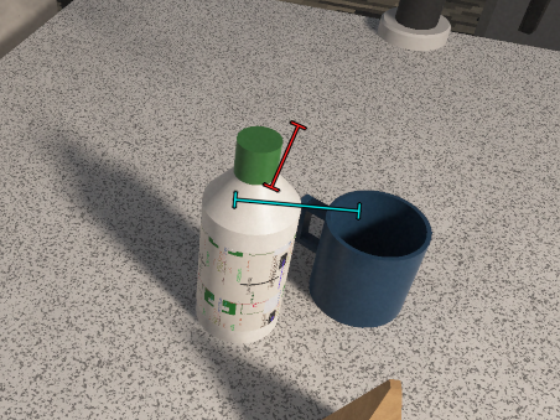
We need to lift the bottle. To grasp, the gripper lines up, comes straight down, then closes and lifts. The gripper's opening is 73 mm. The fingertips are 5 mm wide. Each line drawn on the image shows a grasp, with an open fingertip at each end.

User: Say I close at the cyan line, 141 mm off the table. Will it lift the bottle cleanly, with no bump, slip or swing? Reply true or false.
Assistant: false
